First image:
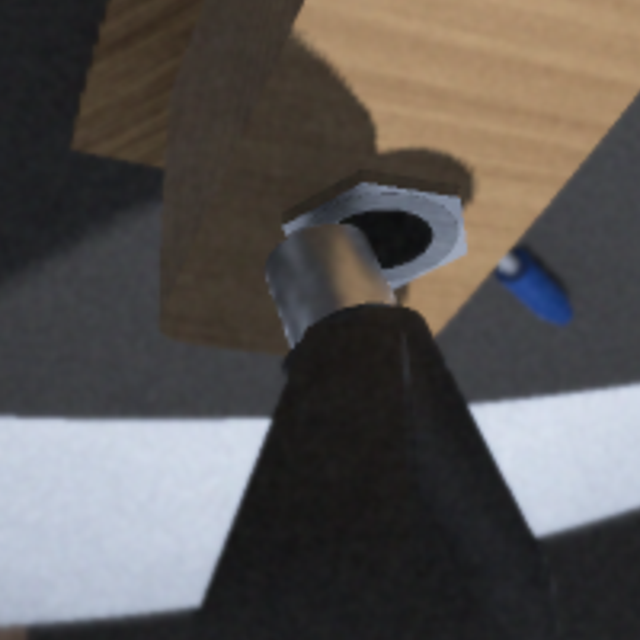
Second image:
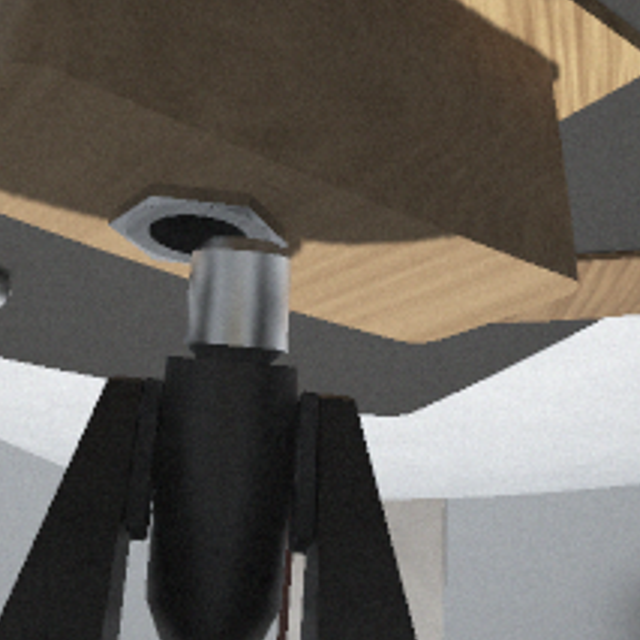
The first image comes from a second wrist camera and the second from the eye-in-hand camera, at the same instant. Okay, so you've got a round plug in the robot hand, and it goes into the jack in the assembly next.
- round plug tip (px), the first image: [311, 247]
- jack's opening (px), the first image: [378, 241]
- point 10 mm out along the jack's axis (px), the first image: [387, 316]
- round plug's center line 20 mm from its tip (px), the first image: [377, 401]
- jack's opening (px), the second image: [197, 236]
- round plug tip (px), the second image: [243, 242]
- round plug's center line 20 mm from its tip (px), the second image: [229, 413]
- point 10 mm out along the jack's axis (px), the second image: [189, 310]
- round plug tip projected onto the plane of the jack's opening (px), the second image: [245, 218]
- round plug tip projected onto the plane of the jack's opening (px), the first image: [310, 223]

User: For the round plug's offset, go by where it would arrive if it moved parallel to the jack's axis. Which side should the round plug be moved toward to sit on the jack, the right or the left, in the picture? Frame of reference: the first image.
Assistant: right

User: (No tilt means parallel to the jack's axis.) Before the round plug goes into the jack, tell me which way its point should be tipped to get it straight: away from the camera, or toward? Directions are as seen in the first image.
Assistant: Toward

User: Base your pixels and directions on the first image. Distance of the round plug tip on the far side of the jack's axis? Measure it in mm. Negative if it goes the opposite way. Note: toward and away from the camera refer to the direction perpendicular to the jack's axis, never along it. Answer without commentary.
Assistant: -4.8

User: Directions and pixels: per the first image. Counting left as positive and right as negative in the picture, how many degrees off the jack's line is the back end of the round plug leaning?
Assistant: -15°

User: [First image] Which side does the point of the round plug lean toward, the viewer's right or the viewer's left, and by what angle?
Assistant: The viewer's left, 15°

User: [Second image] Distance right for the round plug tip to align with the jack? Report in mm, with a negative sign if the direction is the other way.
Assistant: -5.6

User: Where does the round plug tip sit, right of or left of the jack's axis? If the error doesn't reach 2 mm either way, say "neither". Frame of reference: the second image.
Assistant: right

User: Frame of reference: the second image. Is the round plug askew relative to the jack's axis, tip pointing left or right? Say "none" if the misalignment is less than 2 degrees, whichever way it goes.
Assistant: none
